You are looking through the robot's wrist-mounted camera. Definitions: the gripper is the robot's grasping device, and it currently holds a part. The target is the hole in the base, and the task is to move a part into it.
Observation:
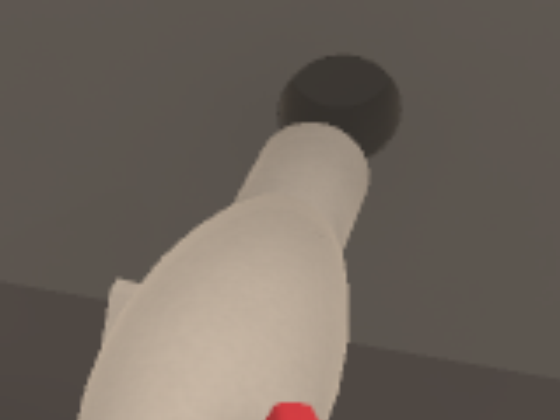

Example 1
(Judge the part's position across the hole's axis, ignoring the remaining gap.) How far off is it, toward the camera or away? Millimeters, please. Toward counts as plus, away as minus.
-3.5 mm
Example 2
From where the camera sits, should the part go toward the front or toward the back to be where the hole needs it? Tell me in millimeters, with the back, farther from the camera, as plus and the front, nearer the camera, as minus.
-3.5 mm
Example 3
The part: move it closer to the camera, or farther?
Closer
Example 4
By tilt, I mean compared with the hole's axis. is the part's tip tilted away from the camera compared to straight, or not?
yes
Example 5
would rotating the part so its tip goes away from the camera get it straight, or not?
no
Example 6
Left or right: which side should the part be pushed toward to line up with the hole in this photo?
right
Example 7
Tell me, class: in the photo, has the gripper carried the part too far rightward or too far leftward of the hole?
It has carried it too far leftward.
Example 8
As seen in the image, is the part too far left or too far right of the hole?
Too far left
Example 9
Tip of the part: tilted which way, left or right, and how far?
9° to the right
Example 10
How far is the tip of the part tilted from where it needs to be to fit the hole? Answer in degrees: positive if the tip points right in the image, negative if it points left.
+9°
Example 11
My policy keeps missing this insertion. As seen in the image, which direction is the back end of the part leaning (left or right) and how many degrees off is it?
Left, 9 degrees
